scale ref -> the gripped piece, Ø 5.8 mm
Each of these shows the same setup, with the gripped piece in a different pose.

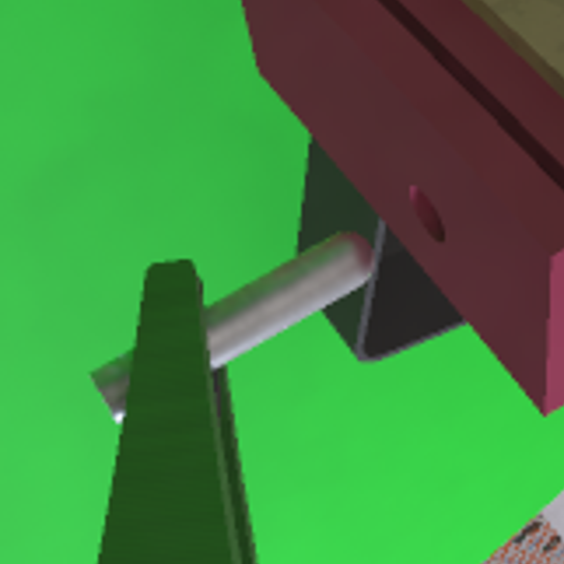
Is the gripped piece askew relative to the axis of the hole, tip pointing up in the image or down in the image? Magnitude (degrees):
0°

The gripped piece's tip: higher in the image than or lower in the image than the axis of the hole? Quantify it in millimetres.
0.0 mm

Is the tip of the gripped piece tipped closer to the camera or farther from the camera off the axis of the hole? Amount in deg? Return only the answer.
0°
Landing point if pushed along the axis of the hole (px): (427, 214)
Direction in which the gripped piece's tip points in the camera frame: [0.86, -0.49, 0.14]

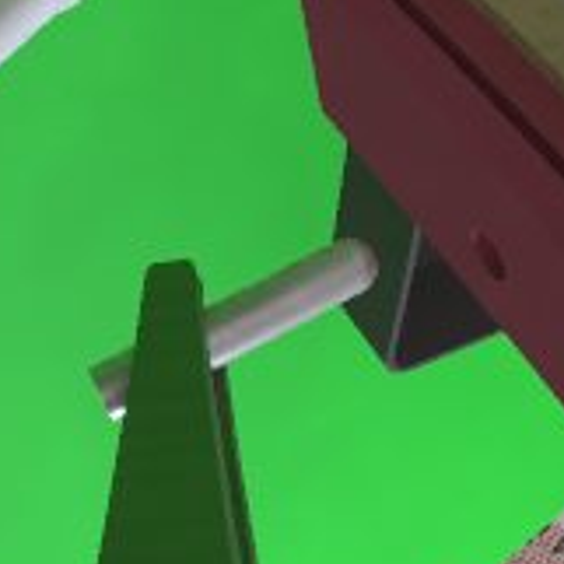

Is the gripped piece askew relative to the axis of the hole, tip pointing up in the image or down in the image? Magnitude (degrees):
Down, 1°

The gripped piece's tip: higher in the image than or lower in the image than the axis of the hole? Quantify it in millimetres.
Higher, 6.1 mm

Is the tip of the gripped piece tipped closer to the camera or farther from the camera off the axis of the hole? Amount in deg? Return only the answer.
Farther, 1°
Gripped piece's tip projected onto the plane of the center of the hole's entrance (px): (483, 192)
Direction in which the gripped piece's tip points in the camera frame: [0.88, -0.45, 0.14]

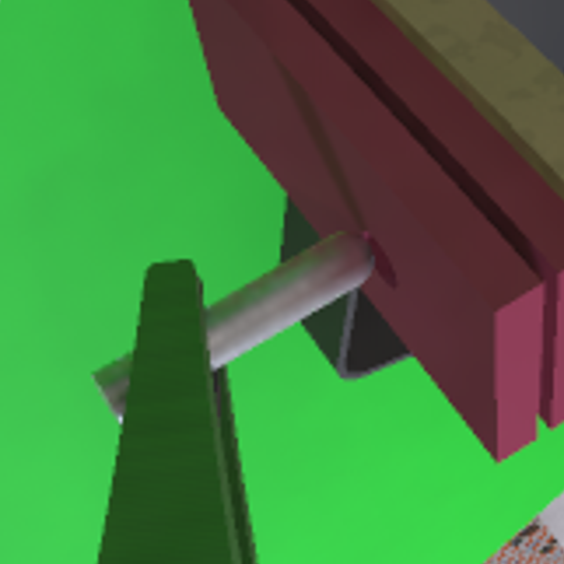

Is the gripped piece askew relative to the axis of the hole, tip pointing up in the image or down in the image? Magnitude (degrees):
Up, 1°

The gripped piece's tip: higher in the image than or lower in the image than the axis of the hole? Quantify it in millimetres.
Higher, 1.8 mm

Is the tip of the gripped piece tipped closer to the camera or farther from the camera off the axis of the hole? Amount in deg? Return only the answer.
Farther, 2°
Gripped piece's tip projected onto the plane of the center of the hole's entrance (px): (370, 245)
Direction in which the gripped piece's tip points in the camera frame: [0.85, -0.49, 0.17]

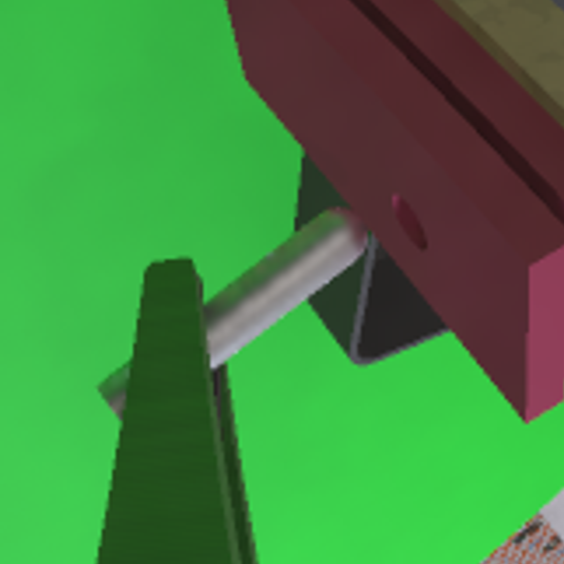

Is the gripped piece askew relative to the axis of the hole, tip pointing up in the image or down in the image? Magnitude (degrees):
Up, 8°

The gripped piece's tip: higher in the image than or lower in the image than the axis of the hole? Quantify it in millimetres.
Higher, 2.7 mm

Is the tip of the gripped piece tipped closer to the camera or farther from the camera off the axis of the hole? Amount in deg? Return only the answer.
Closer, 6°
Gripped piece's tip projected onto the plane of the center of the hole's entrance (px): (405, 194)
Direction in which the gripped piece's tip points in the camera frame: [0.79, -0.61, 0.03]

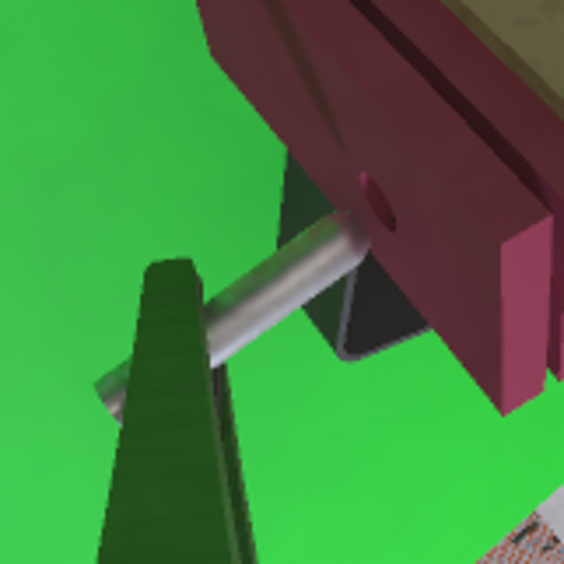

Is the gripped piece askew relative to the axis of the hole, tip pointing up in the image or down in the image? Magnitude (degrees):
Up, 6°

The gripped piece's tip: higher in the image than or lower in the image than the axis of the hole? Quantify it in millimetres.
Lower, 1.1 mm

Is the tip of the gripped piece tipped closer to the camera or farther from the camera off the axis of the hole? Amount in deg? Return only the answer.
Closer, 9°
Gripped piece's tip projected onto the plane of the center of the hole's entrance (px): (376, 217)
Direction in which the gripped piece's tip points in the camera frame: [0.81, -0.59, -0.01]

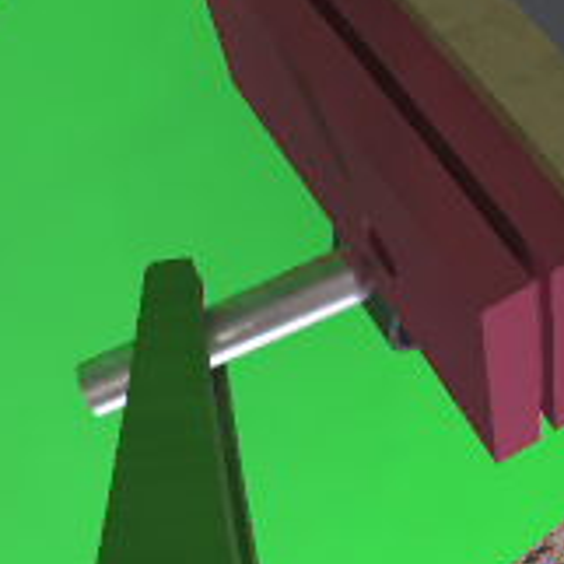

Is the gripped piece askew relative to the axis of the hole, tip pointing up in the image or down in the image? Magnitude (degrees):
Down, 4°

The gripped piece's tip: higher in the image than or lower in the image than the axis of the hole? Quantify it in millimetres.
Lower, 1.0 mm

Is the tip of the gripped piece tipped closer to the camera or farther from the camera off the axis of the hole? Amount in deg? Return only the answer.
Closer, 14°
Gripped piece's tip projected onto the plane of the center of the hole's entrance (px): (385, 257)
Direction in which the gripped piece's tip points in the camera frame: [0.90, -0.40, -0.17]

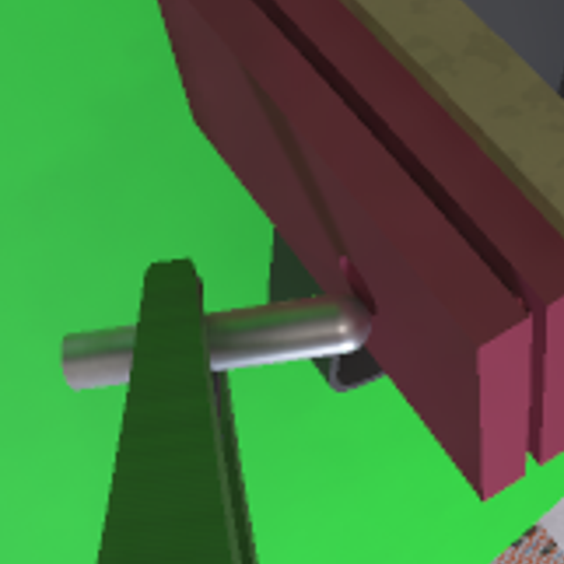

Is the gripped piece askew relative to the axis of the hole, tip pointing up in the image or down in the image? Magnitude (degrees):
Down, 21°

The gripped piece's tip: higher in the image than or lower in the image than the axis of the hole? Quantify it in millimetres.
Lower, 3.3 mm

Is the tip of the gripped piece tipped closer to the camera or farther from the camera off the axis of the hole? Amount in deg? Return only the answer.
Closer, 24°
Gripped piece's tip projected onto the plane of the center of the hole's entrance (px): (375, 315)
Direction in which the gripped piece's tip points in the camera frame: [0.95, -0.15, -0.28]

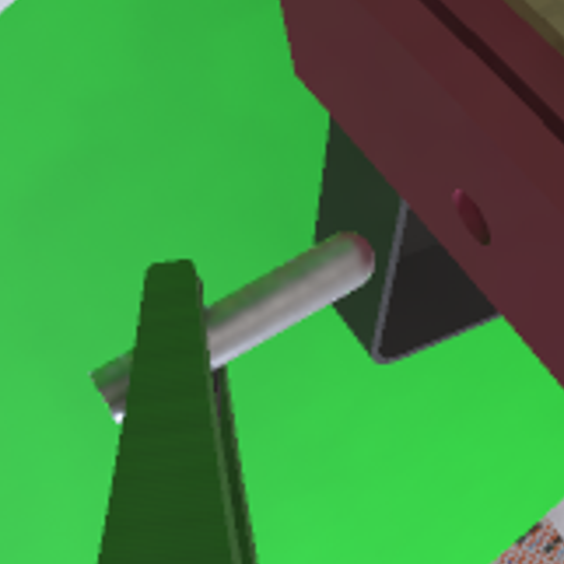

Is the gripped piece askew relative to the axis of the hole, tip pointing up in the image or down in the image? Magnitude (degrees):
0°

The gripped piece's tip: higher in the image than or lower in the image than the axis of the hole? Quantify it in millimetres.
Higher, 2.5 mm

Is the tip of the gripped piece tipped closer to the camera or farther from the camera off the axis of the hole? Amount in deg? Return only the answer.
0°
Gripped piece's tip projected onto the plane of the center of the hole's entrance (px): (459, 196)
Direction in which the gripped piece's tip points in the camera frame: [0.86, -0.49, 0.14]
